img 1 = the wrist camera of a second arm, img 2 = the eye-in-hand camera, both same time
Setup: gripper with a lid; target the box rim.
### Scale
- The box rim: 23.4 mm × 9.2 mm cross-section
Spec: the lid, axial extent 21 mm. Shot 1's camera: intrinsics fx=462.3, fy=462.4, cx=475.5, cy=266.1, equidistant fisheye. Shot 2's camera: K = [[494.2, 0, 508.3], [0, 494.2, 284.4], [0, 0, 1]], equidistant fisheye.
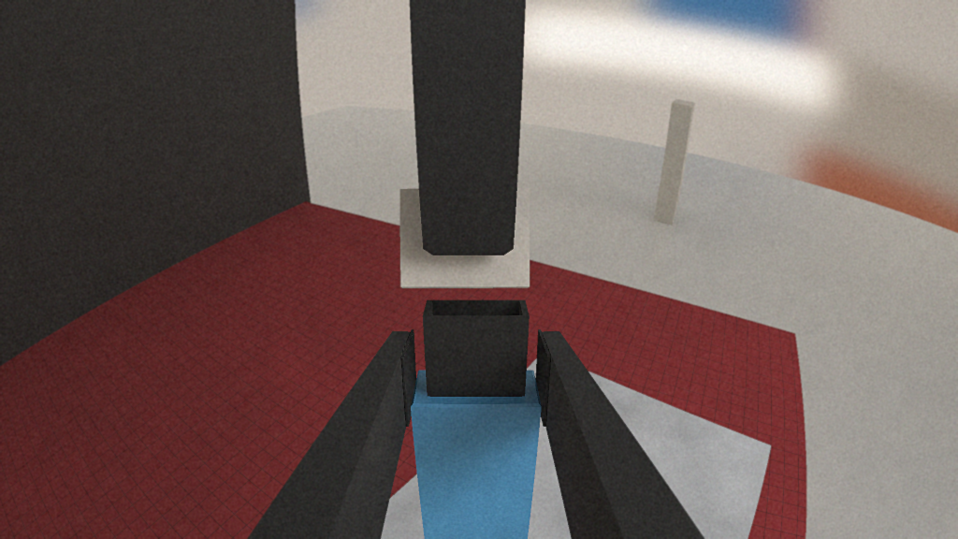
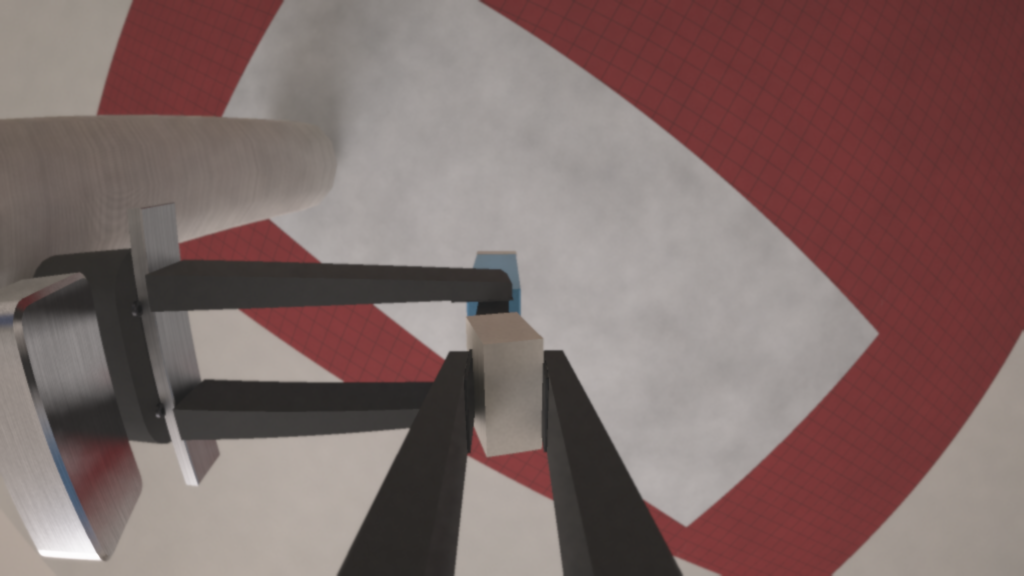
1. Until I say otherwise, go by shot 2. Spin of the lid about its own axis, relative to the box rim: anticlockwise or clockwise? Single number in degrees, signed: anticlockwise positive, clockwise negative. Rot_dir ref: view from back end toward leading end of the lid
0
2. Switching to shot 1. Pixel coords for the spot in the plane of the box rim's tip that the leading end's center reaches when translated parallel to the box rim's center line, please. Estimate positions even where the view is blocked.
(465, 307)
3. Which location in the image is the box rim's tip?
(476, 307)
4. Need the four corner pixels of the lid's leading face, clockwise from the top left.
(401, 288), (409, 281), (523, 281), (529, 287)
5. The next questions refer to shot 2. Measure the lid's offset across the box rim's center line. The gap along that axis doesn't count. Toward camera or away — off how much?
2.3 mm toward the camera.
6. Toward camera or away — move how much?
2.3 mm away from the camera.
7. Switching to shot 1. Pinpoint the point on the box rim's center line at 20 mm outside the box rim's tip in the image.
(476, 221)
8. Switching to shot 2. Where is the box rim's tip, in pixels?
(492, 364)
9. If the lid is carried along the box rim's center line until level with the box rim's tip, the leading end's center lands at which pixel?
(492, 356)
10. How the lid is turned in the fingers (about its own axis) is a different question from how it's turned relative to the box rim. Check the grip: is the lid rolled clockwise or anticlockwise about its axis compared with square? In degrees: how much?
0°
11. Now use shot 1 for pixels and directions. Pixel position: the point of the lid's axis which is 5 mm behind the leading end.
(465, 262)
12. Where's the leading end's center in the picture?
(465, 284)
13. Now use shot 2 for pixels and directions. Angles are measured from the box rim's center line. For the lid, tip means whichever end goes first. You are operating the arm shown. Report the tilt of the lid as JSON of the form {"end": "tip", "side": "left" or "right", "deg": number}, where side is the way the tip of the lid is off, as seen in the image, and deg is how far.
{"end": "tip", "side": "left", "deg": 14}
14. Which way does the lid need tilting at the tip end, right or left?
Right
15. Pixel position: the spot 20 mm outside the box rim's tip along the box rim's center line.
(490, 398)
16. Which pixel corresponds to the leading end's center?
(492, 364)
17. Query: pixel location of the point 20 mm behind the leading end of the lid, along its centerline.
(513, 398)
